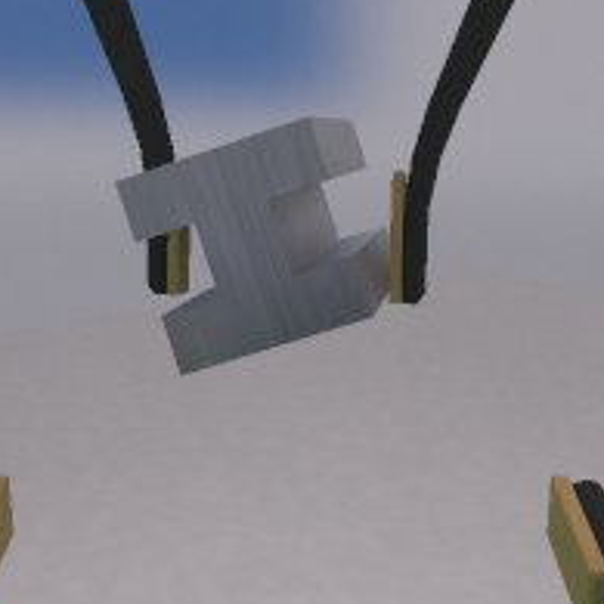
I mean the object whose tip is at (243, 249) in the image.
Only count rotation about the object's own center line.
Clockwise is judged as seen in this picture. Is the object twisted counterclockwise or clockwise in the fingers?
counterclockwise
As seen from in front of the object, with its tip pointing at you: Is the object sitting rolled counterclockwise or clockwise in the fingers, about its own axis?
counterclockwise
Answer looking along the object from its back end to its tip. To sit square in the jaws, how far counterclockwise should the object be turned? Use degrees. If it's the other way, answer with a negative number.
+20
